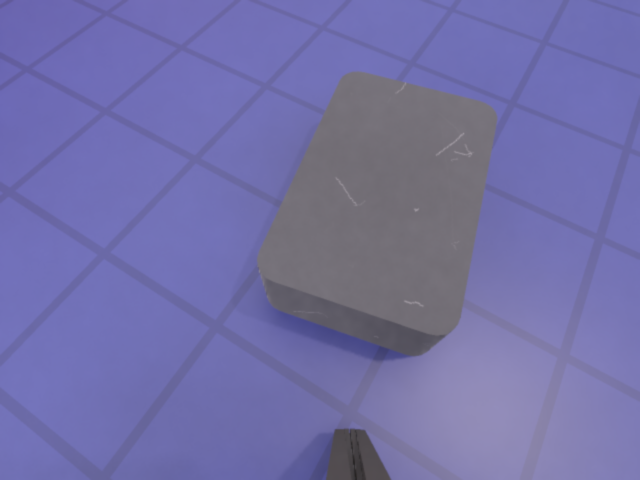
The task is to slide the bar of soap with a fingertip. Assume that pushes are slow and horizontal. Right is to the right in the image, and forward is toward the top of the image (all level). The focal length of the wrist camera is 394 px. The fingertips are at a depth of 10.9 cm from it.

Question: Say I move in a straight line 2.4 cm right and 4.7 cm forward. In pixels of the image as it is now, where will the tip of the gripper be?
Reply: (417, 277)

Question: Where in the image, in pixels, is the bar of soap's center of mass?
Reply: (383, 201)

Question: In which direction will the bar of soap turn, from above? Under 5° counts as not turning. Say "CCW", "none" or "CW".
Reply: CCW
